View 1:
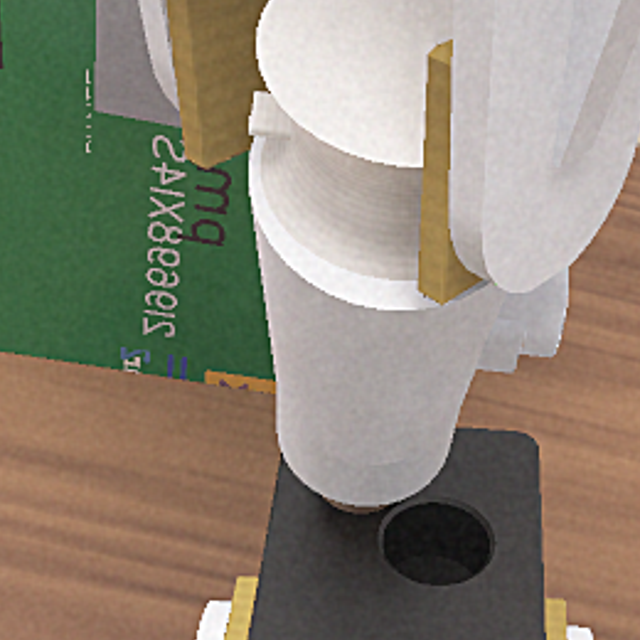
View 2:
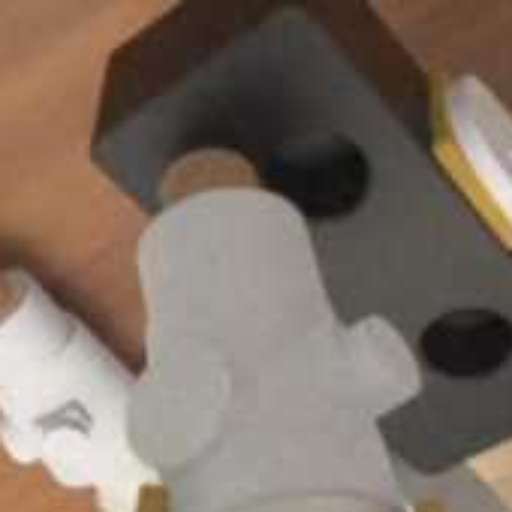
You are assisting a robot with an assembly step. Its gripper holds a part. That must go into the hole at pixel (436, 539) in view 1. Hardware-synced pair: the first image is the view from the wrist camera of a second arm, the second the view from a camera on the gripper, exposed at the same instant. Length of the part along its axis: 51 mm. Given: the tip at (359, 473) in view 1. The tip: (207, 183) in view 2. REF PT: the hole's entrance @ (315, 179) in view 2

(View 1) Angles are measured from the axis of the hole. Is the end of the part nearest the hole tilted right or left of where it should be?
left
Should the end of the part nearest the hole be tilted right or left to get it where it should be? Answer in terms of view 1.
right
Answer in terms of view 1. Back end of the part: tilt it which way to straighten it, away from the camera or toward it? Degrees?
Away from the camera, 15°
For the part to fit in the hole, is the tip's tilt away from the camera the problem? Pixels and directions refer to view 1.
Yes
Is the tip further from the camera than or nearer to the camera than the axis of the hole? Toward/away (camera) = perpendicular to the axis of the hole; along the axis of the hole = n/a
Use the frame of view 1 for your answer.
further
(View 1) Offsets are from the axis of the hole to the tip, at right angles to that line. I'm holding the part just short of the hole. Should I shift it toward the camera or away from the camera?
I should shift it toward the camera.
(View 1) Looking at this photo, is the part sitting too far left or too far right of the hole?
It's sitting too far left.
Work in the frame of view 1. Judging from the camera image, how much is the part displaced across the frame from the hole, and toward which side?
7.9 mm toward the left
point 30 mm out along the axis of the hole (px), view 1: (463, 280)
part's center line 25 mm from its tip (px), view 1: (377, 321)
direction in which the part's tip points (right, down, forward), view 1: [-0.11, 0.44, 0.89]
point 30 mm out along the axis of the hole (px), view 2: (316, 398)
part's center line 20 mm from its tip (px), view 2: (245, 346)
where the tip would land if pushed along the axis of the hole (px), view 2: (208, 174)
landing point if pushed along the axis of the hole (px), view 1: (359, 482)
